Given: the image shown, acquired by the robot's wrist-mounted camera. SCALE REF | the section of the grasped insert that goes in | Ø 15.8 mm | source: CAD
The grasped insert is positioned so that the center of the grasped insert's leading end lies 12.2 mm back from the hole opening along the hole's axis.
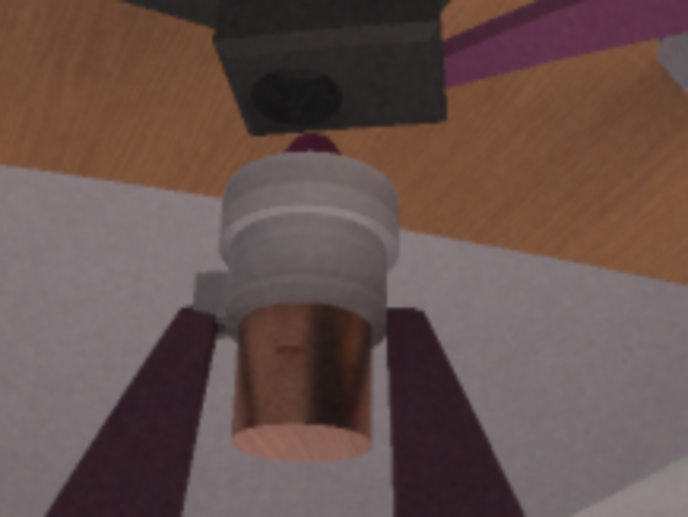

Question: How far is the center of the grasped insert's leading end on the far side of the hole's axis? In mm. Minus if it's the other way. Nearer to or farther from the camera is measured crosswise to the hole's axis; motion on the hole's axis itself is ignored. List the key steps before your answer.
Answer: Leading end at [313, 145], hole at [296, 97]
Gap along the axis ≈ 12.2 mm
Pushed straight in, it lands at [315, 94]
Its miss has a component of 4.7 px towards the camera
Scale that way ≈ 3.32 px/mm
Offset = 4.7 / 3.32 = 1.4 mm
Answer: -1.4
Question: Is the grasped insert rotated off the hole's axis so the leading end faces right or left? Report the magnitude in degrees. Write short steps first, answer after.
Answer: Leading end at [313, 145]
50 mm back along its center line: [302, 412]
If it were straight, that would be at [302, 412]
The difference has a component of 0.0 px right
At about 6.5 px/mm, that's 0.0 / 6.5 = 0.0 mm
Its back end leans asin(0.0 / 50) = 0° that way
Answer: 0°
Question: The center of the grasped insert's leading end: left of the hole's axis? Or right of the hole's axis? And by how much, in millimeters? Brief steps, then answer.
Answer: Leading end at [313, 145], hole at [296, 97]
Gap along the axis ≈ 12.2 mm
Pushed straight in, it lands at [315, 94]
Its miss has a component of 18.5 px right
Scale that way ≈ 5.29 px/mm
Offset = 18.5 / 5.29 = 3.5 mm
Answer: right, 3.5 mm
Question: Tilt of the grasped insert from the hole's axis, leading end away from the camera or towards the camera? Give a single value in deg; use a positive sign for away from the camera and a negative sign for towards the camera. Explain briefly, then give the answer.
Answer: If it were straight, the grasped insert would be seen about 54° from end-on
It's seen about 54° from end-on
Its back end leans 54 - 54 = 0°
Answer: 0
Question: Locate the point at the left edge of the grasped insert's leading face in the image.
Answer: [291, 144]
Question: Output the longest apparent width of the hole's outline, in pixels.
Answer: 92 px
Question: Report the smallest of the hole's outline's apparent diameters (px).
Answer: 57 px
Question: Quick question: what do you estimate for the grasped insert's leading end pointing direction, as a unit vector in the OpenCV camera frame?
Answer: [0.01, -0.91, 0.40]
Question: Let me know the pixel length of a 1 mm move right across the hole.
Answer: 5.3
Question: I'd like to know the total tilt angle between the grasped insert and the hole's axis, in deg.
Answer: 0°
